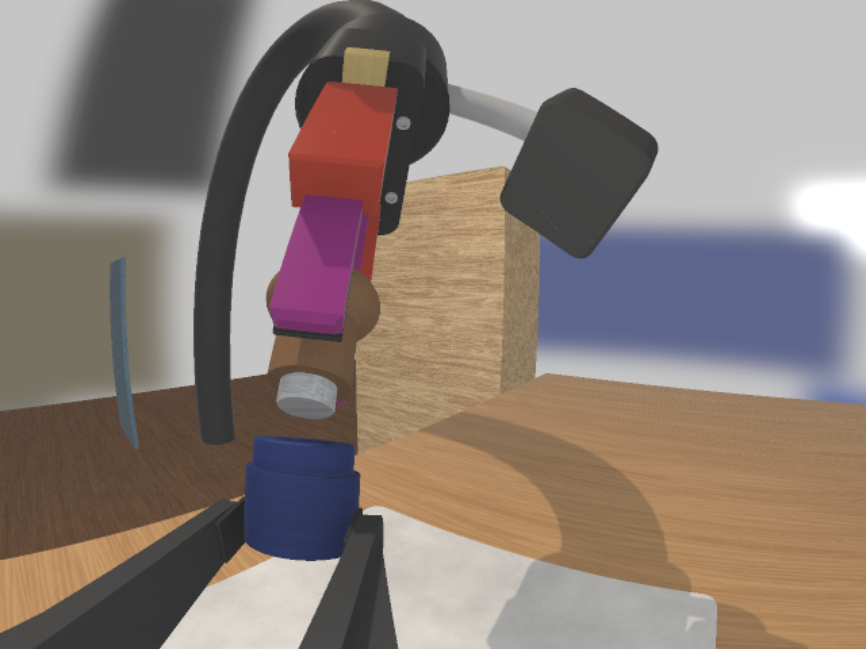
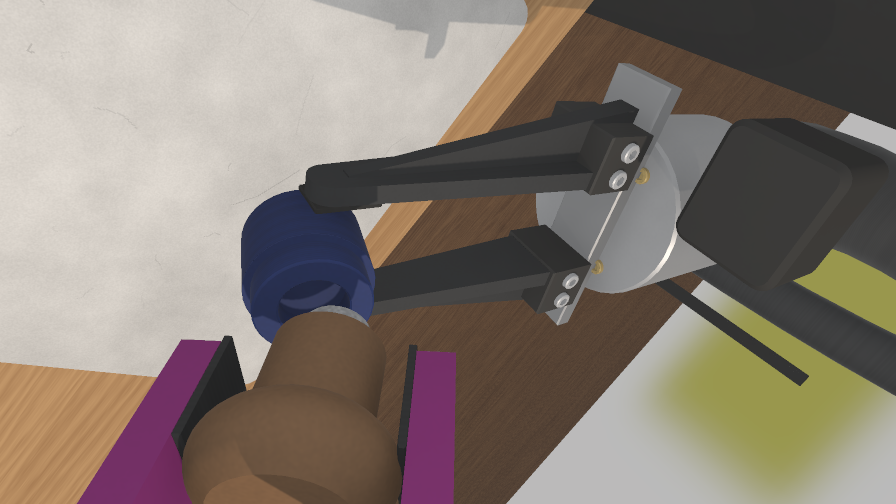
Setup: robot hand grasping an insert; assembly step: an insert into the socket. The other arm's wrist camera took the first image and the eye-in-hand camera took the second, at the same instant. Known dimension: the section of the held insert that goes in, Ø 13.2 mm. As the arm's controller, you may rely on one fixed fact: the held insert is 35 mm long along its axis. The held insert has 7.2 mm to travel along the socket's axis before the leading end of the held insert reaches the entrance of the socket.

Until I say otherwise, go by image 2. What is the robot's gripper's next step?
Swing the insert's tail end 20° right and 2° away from the camera, pivoting on its leading end. Shift the insert 3.1 mm left. Then guide it straight in.
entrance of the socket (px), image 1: [304, 440]
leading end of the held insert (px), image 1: [305, 408]
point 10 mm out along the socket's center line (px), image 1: [307, 396]
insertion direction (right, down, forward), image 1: [-0.04, 0.97, -0.25]
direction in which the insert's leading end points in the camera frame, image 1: [0.00, 0.83, -0.56]
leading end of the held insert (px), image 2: [336, 331]
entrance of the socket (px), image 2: [315, 309]
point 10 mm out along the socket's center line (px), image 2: [321, 346]
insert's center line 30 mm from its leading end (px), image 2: [291, 485]
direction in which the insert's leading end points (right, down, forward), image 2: [0.03, -0.57, 0.82]
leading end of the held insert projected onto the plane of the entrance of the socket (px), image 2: [331, 306]
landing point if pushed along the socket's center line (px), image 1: [303, 441]

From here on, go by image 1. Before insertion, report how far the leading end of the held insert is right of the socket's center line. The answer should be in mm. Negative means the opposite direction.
-0.3
